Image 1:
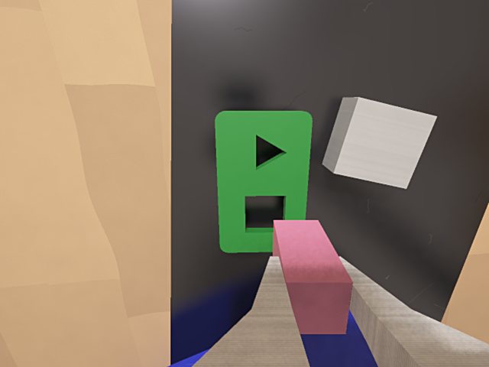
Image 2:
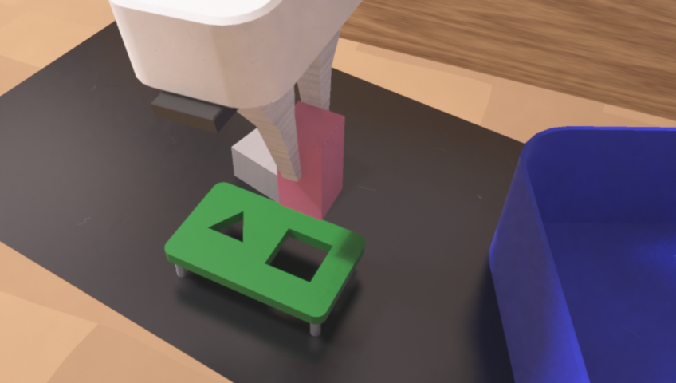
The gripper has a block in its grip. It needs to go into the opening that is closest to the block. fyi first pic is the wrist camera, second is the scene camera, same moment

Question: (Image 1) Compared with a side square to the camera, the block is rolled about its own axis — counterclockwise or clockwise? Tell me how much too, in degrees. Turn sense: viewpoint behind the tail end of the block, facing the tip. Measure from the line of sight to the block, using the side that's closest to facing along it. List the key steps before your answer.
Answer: Across its tip, its midline runs from [273, 239] to [316, 239]
Square to the camera, that would run from [274, 245] to [315, 233]
So it's rolled about 19° clockwise
Final answer: clockwise, 19°

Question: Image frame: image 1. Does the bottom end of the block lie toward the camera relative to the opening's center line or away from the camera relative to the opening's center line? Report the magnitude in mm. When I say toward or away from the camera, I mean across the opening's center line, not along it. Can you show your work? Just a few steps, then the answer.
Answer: Image 1: tip at [294, 239], opening at [265, 214]
Image 2: tip at [311, 196], opening at [299, 254]
Let g be the gap along the axis, d the offset away from image 1's camera, and s the offset to the right in image 1
s ≈ 11.5 mm
In image 1 it looks 15.0 mm out along the axis: 0.43 g + 0.9 d - 0.08 s = 15.0
In image 2 it looks 26.3 mm out along the axis: 0.61 g - 0.16 d + 0.78 s = 26.3
Solving: g = 29.4 mm, d = 3.7 mm
Final answer: away, 3.7 mm

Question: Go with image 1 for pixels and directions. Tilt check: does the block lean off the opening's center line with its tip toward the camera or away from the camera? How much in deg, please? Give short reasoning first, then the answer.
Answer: If it were straight, the block would be seen about 32° from end-on
It's seen about 31° from end-on
Its tail end leans 32 - 31 = 1° toward the camera, so its tip points away from the camera
Final answer: away, 1°

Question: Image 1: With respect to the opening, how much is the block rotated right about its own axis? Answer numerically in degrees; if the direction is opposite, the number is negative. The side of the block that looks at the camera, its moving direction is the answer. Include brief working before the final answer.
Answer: Across its tip, its midline runs from [273, 239] to [316, 239]
Matched to the opening, that would run from [273, 239] to [316, 239]
So it's rolled about 0°
Final answer: 0
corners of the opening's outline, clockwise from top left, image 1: [244, 196], [286, 195], [284, 232], [245, 232]
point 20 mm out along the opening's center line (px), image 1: [268, 230]
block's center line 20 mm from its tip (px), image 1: [302, 263]
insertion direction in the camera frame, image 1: [-0.03, -0.31, 0.95]
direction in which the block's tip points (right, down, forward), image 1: [0.00, -0.30, 0.95]
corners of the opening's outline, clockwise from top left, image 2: [288, 228], [332, 245], [310, 282], [264, 263]
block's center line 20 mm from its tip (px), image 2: [310, 166]
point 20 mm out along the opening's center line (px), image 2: [298, 227]
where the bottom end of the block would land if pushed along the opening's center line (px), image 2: [310, 237]
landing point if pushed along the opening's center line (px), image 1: [285, 214]
